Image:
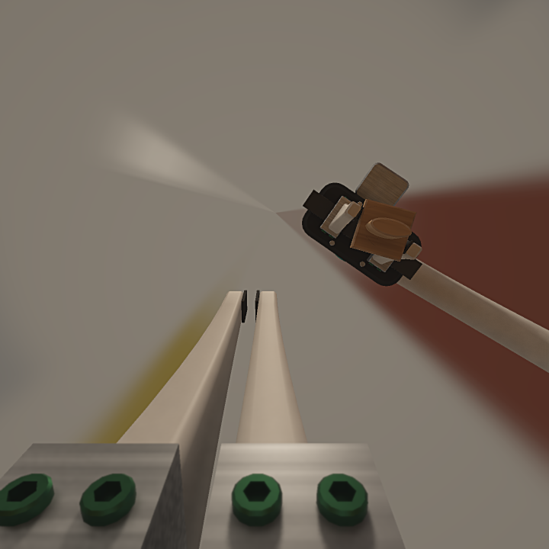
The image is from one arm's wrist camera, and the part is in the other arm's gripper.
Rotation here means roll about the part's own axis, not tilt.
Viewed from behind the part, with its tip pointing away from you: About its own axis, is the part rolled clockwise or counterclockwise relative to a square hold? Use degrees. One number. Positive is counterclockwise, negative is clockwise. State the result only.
-18
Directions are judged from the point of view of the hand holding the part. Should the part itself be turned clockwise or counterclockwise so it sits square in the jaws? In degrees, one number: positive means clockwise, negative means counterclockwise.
-18
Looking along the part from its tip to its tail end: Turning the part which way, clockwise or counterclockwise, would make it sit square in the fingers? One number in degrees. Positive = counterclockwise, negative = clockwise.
-18
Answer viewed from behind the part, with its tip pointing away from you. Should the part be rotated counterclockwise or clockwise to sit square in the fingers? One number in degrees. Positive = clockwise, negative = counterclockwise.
-18
